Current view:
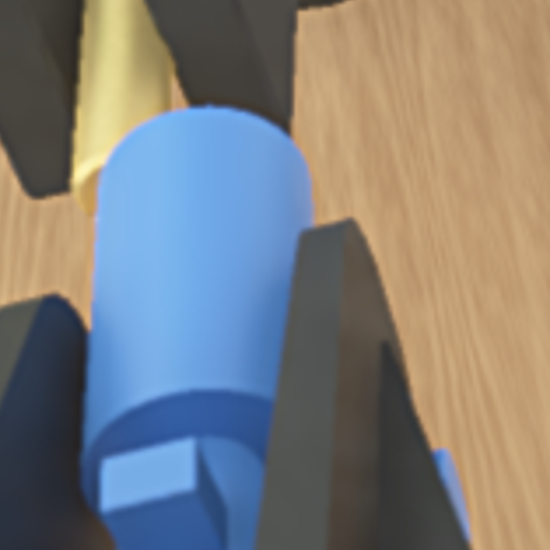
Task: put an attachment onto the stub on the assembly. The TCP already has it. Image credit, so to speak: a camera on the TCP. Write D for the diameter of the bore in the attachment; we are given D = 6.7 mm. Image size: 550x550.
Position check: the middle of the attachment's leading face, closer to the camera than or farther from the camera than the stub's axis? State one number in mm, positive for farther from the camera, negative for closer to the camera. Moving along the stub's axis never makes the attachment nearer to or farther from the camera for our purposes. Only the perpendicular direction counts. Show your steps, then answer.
Leading end at (205, 187), stub at (121, 192)
Gap along the axis ≈ 0.2 mm
Pushed straight on, it lands at (205, 186)
Its miss has a component of 7.4 px closer to the camera
Scale that way ≈ 12.14 px/mm
Offset = 7.4 / 12.14 = 0.6 mm
Answer: -0.6
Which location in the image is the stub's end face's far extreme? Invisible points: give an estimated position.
(121, 223)
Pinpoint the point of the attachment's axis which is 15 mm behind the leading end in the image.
(206, 358)
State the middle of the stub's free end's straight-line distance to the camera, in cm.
13.7 cm
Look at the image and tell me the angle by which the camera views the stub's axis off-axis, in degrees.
41
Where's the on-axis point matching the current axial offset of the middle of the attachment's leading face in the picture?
(121, 194)
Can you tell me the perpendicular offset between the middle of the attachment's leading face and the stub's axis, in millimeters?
5.3
